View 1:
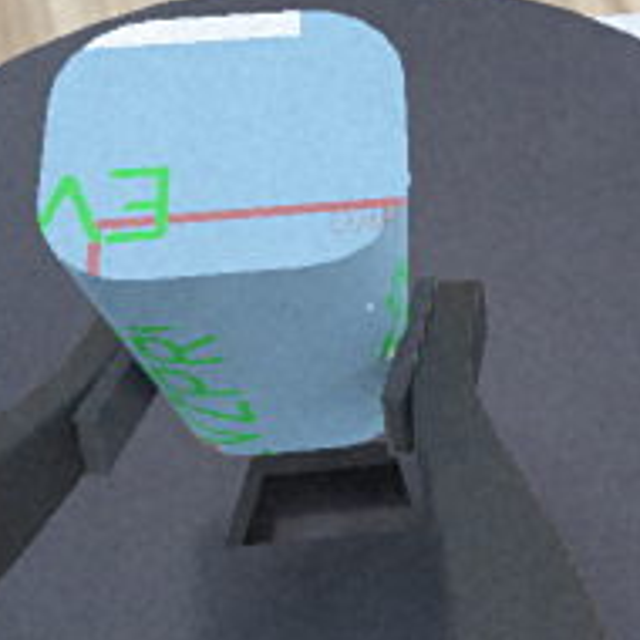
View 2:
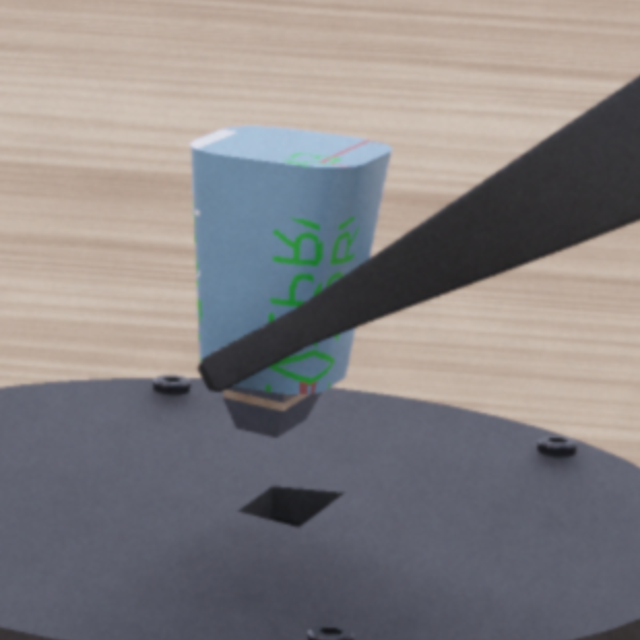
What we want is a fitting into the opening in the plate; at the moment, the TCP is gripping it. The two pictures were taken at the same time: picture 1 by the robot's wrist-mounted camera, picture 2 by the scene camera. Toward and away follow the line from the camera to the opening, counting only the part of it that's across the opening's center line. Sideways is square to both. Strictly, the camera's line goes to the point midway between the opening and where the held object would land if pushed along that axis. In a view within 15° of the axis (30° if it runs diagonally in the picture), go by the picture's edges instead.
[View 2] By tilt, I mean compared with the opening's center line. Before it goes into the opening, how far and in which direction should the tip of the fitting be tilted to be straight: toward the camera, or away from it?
2° away from the camera
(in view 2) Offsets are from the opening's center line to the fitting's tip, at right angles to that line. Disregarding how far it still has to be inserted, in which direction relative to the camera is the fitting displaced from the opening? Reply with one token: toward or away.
away
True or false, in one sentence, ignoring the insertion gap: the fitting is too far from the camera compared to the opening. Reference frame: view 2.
True, it is too far from the camera.
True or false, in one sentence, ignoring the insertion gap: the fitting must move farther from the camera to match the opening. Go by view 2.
False, it must not move farther from the camera.
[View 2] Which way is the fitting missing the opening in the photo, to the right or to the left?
It's missing it to the left.
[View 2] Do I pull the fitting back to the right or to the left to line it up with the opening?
right
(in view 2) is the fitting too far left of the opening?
yes
